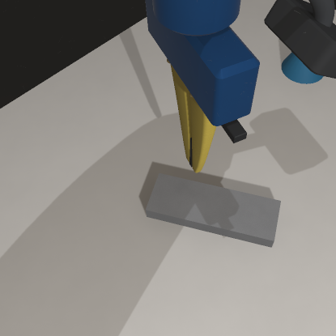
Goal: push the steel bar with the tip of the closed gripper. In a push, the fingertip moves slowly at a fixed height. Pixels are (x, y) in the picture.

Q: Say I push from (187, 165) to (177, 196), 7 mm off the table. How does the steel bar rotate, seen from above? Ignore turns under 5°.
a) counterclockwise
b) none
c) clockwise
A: a
